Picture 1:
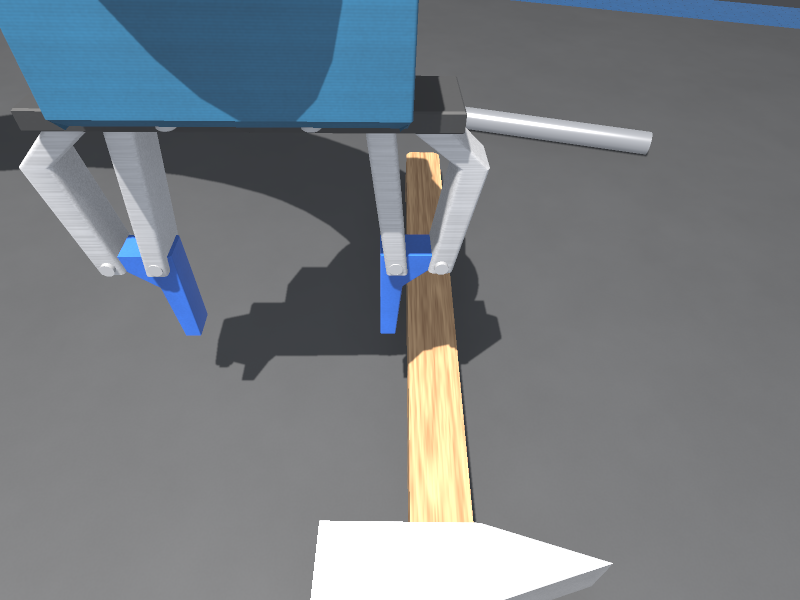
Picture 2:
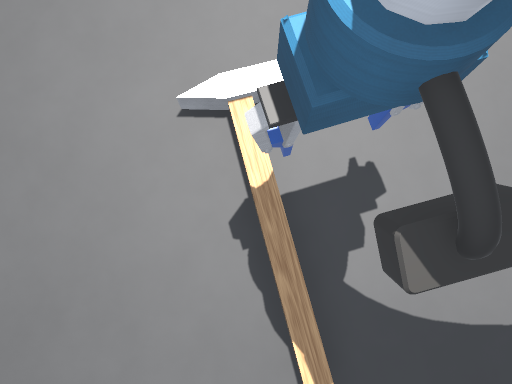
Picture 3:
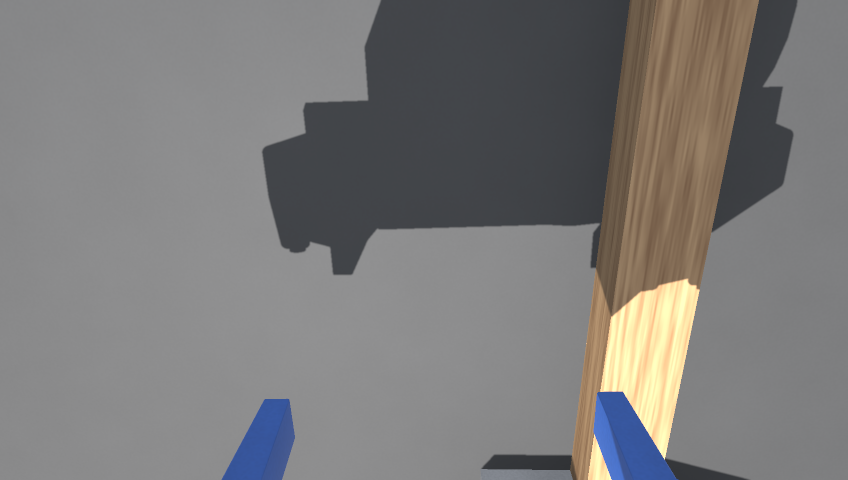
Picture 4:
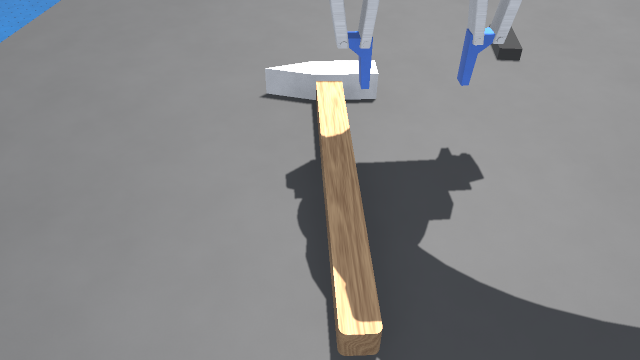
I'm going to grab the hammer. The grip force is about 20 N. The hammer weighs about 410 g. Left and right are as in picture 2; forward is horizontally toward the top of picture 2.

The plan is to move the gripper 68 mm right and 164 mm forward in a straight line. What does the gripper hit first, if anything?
Nothing
